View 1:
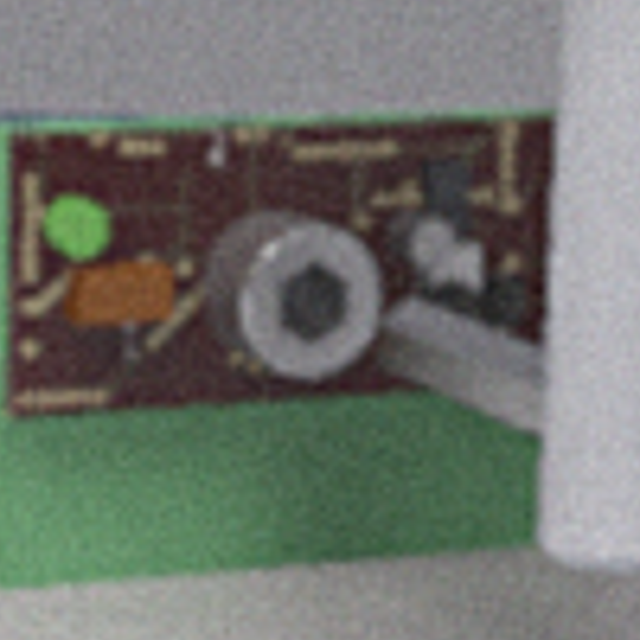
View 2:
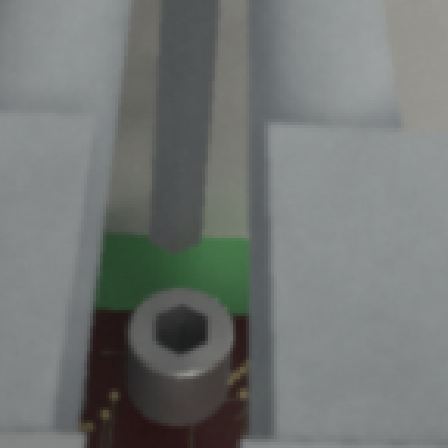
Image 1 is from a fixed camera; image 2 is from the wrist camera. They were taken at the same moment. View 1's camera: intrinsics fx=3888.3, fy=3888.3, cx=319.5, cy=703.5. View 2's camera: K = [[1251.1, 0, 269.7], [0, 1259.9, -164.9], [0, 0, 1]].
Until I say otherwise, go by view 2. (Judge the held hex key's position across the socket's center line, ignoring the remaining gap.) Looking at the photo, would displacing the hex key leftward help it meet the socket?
No
